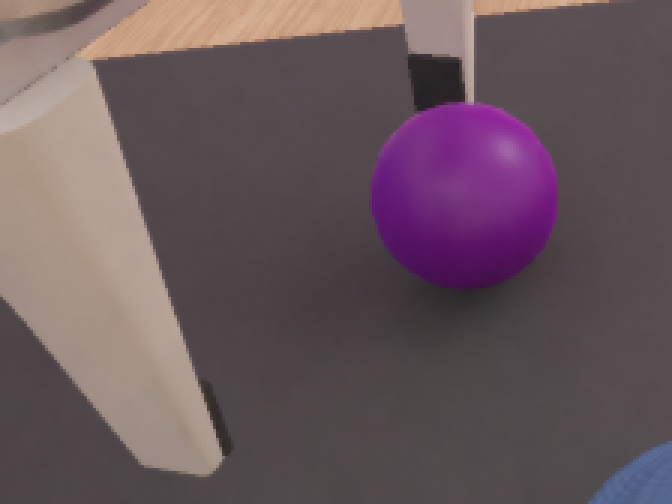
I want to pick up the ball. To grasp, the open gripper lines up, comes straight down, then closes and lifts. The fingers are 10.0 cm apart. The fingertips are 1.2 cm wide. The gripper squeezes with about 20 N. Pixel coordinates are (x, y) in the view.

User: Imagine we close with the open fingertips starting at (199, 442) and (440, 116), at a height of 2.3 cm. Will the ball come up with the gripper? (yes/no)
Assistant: no
